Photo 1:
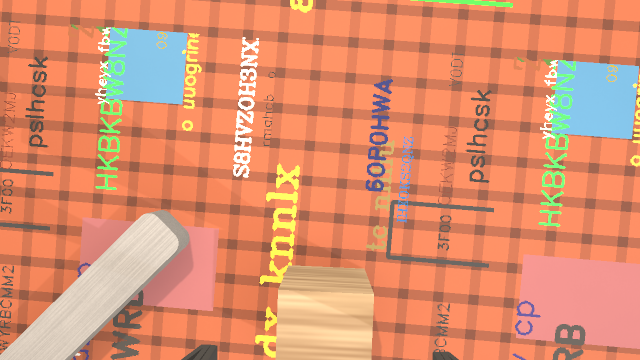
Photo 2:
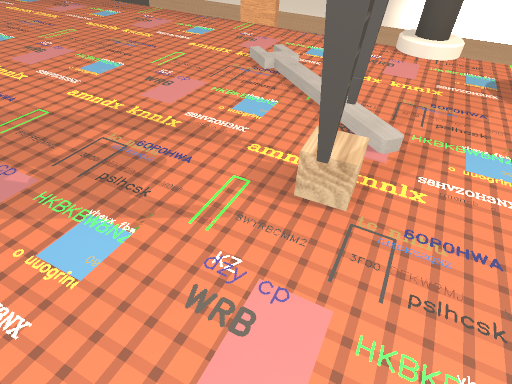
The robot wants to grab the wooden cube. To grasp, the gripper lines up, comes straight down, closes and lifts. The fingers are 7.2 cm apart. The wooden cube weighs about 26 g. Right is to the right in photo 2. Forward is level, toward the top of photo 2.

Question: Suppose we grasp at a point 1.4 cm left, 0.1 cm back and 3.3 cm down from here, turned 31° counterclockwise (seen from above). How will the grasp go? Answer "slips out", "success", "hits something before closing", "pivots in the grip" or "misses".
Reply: slips out
